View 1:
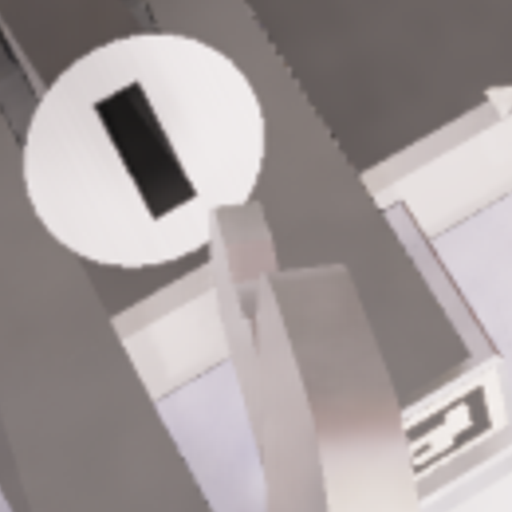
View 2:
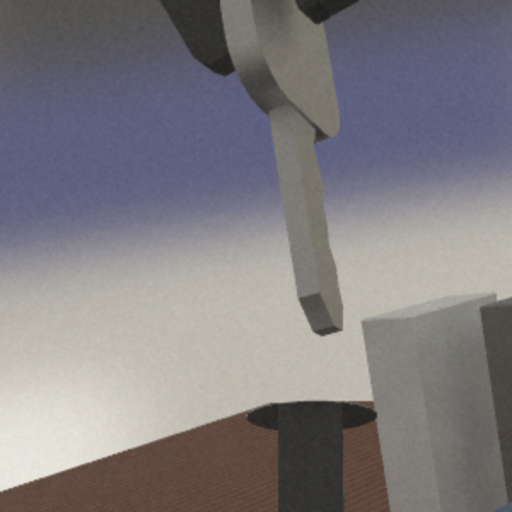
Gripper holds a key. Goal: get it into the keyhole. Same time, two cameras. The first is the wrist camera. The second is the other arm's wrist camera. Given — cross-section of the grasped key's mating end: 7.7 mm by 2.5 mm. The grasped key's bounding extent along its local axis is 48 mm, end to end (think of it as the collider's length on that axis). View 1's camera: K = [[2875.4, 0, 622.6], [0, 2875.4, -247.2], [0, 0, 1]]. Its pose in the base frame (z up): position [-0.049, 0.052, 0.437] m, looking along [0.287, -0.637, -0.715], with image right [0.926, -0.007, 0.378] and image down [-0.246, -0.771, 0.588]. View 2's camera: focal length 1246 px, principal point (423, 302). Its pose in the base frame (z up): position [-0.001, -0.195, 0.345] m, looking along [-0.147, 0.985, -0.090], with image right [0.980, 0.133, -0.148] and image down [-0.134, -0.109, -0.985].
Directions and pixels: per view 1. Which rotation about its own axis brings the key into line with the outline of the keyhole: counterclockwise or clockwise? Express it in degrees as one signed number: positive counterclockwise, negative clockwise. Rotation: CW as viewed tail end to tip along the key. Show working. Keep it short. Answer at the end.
Across its tip, its midline runs from (209, 228) to (254, 223)
Matched to the keyhole, that would run from (211, 236) to (252, 215)
So it's rolled about 22° clockwise
Final answer: +22
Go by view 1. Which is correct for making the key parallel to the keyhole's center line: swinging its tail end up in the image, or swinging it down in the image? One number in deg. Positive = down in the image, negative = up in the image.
-3
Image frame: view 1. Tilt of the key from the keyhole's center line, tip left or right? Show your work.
Tip at (231, 225)
20 mm back along its center line: (285, 397)
If it were straight, that would be at (338, 370)
The difference has a component of 53.4 px left
At about 20.27 px/mm, that's 53.4 / 20.27 = 2.6 mm
Its tail end leans asin(2.6 / 20) = 7° that way, so its tip points right
Final answer: Right
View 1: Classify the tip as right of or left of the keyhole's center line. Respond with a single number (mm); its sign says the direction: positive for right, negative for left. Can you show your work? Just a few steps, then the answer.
Tip at (231, 225), keyhole at (145, 150)
Gap along the axis ≈ 8.6 mm
Pushed straight in, it lands at (193, 173)
Its miss has a component of 47.2 px right
Scale that way ≈ 17.38 px/mm
Offset = 47.2 / 17.38 = 2.7 mm
Final answer: +2.7
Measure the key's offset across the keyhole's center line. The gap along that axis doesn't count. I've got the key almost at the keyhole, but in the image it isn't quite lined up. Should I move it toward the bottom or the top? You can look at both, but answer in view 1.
top
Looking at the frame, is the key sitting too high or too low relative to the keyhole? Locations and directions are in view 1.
Too low
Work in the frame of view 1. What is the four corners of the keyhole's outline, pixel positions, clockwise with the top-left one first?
(90, 104), (138, 78), (199, 196), (153, 222)
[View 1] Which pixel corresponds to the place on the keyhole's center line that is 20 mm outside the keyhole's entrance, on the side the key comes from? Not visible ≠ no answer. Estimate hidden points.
(236, 280)
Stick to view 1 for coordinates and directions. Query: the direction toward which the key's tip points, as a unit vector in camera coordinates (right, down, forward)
[-0.25, -0.26, 0.93]
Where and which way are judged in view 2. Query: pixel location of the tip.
(327, 331)
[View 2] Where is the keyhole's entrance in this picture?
(312, 417)
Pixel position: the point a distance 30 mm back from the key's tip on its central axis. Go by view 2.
(286, 81)
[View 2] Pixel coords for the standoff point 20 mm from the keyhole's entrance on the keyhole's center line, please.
(310, 239)
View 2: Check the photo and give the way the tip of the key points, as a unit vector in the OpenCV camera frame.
[0.18, 0.93, -0.32]
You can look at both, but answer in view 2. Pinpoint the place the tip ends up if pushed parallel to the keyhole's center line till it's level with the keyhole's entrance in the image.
(328, 410)
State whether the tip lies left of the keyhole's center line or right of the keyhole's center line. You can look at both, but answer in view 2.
Right
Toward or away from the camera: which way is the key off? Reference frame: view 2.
Toward the camera
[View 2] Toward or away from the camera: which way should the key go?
Away from the camera
